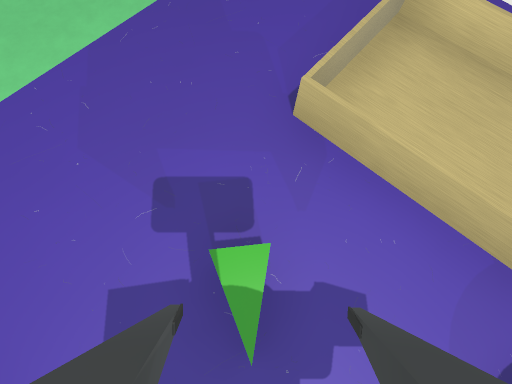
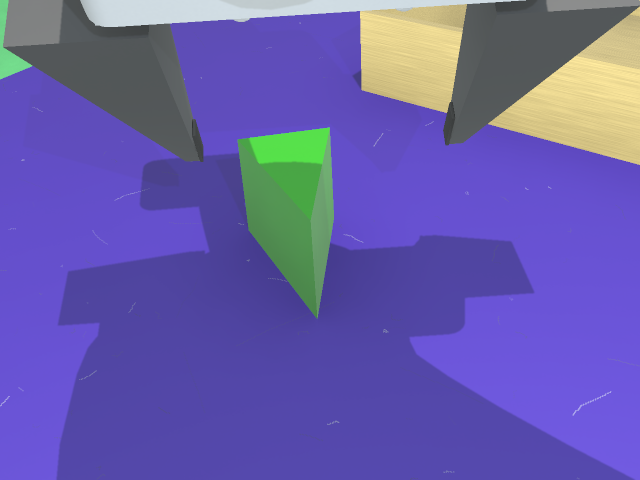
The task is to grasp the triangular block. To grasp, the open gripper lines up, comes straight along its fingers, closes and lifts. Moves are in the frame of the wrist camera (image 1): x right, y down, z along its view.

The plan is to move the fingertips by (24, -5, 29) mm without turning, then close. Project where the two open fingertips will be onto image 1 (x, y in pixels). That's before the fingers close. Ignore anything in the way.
(240, 279) and (375, 282)

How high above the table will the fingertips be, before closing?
25 mm

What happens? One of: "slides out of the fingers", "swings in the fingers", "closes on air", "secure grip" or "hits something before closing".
hits something before closing

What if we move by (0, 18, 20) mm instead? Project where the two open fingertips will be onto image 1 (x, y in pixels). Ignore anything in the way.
(192, 329) and (335, 331)
